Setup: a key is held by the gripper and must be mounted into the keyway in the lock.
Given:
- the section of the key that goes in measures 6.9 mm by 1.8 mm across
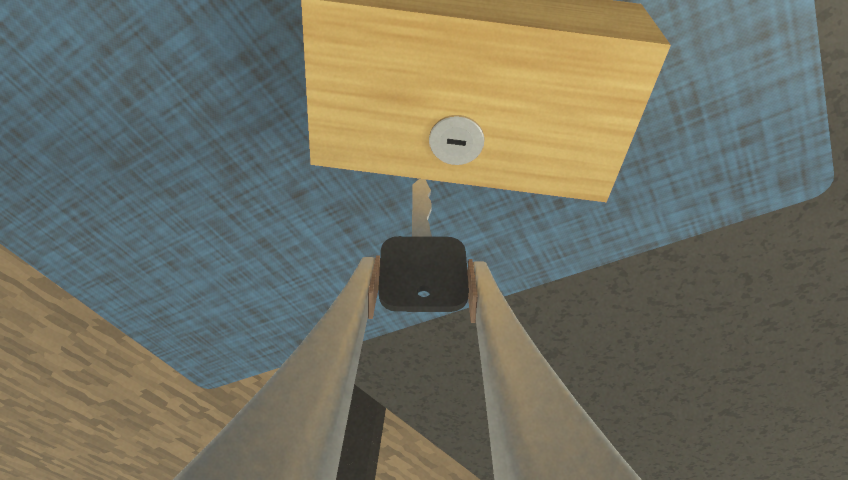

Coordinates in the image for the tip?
(422, 180)
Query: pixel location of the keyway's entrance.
(456, 142)
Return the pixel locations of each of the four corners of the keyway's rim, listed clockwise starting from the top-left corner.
(447, 138), (466, 140), (465, 146), (446, 143)
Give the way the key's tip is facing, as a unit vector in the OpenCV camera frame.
[-0.01, -0.76, 0.65]
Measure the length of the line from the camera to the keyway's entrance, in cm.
20.8 cm
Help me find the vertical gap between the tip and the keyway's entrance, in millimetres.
27 mm
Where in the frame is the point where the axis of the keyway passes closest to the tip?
(453, 182)
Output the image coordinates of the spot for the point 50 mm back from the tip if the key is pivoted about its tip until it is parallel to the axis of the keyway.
(406, 282)
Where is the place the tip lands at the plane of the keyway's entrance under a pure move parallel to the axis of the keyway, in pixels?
(428, 140)
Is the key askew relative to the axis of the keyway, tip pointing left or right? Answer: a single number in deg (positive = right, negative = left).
-6
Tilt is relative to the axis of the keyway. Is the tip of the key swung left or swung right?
It's swung left.
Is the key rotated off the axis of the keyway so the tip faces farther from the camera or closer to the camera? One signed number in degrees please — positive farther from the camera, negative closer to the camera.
-8
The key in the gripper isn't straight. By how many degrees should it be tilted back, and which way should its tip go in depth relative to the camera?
8°, tip away from the camera
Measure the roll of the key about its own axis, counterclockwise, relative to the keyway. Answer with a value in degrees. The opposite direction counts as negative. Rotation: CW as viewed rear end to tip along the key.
4
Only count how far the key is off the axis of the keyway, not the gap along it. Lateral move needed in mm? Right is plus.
11 mm
